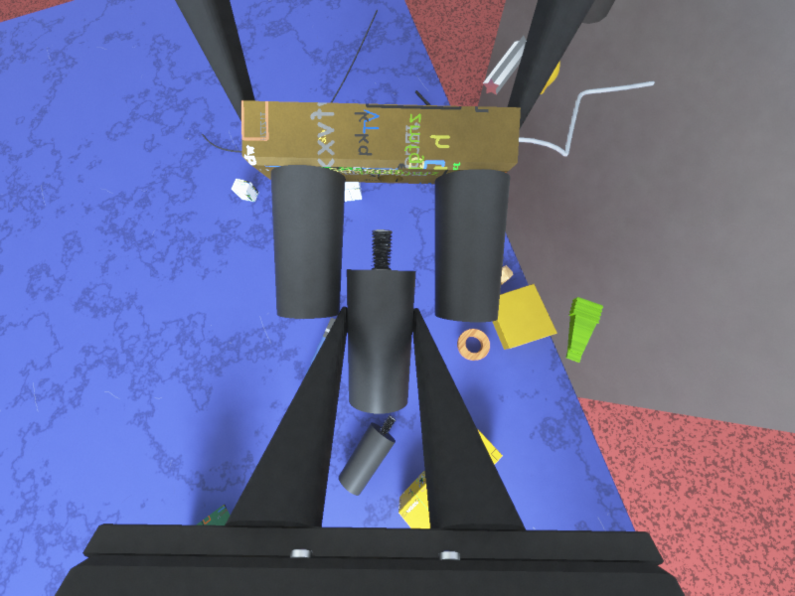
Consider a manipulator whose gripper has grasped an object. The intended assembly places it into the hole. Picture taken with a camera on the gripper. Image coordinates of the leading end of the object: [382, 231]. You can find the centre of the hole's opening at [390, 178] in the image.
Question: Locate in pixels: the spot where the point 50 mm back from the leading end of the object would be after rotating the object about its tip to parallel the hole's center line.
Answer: [380, 337]

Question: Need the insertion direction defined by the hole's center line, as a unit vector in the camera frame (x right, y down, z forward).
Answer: [0.02, -1.00, -0.08]

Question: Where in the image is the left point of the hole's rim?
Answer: [377, 178]

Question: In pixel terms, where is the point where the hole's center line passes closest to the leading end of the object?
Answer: [389, 230]

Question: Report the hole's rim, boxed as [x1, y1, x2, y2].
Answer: [377, 174, 403, 182]

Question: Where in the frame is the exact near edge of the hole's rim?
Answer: [390, 174]

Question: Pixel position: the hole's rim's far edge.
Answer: [390, 182]

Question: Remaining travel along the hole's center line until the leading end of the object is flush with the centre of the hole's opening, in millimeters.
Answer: 23.0 mm

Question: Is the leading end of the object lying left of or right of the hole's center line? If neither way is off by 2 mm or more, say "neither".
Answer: left
